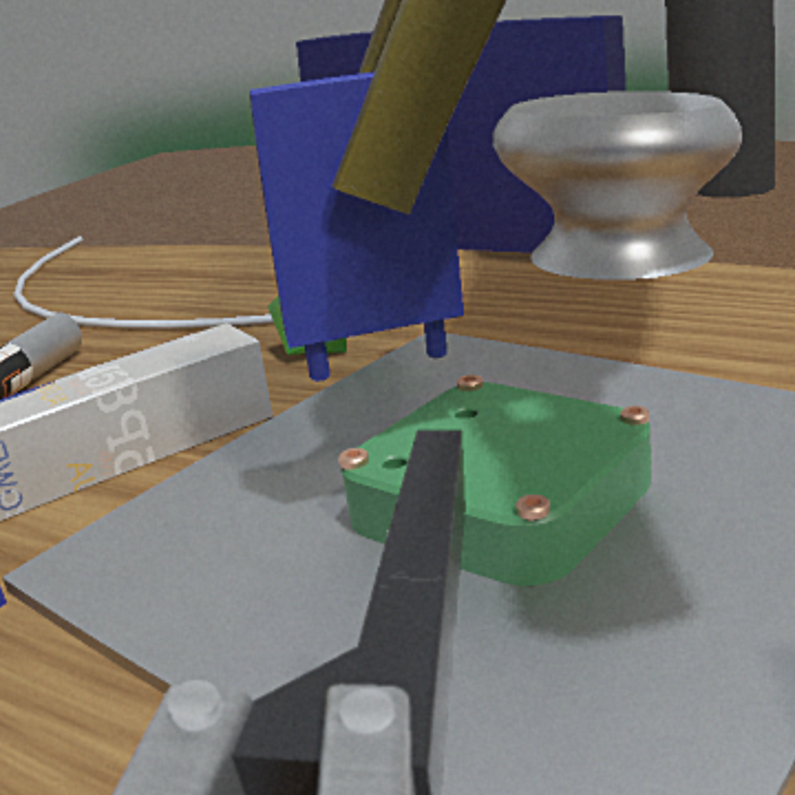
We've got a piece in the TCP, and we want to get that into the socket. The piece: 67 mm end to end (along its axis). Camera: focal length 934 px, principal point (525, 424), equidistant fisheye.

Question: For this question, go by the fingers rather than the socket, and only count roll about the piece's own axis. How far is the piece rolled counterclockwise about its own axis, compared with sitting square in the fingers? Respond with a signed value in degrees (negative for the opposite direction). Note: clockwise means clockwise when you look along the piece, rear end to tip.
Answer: 0
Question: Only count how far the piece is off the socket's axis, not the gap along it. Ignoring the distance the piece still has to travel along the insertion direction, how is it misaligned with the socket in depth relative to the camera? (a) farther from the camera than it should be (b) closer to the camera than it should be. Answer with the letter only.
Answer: a
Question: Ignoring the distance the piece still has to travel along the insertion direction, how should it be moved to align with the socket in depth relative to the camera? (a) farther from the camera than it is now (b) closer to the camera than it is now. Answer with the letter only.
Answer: b
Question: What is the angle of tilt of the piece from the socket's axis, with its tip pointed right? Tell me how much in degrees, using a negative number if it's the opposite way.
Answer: 0
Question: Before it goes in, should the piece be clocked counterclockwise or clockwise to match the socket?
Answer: counterclockwise
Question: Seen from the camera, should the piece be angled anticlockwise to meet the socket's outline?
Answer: Yes
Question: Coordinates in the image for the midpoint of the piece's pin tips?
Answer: (379, 366)
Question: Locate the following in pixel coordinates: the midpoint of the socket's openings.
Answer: (431, 436)
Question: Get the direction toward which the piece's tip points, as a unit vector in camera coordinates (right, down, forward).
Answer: [0.07, 0.90, 0.44]
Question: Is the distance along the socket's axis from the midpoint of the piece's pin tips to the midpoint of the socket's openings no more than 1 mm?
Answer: no
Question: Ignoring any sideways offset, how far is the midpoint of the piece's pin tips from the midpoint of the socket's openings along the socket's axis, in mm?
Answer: 17.2 mm
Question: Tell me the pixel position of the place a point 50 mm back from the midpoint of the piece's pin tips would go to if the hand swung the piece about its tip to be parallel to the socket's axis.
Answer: (352, 154)
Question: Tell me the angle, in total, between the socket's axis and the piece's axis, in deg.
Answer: 0°
